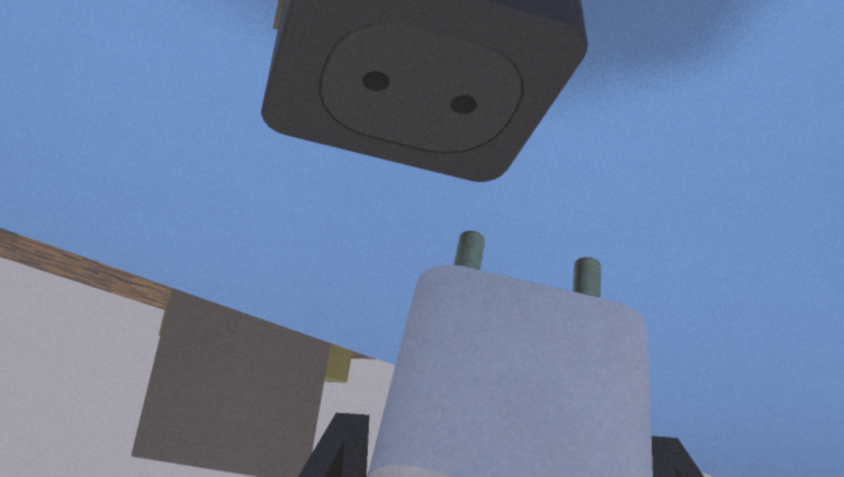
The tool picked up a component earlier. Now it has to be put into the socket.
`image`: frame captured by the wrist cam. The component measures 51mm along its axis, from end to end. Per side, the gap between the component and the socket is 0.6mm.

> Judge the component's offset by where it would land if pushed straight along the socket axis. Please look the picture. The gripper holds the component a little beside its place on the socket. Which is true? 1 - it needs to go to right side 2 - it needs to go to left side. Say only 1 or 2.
2
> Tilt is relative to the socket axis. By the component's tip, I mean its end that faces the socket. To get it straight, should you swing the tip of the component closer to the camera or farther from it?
closer
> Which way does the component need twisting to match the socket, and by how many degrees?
Clockwise, 13°
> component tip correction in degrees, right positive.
-8
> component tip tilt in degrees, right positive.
8
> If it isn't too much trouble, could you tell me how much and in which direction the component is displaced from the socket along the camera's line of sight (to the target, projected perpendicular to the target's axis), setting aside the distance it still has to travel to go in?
5.4 mm toward the camera
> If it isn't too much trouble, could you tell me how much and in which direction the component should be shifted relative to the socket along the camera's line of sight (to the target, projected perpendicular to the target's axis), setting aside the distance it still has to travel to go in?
5.4 mm away from the camera
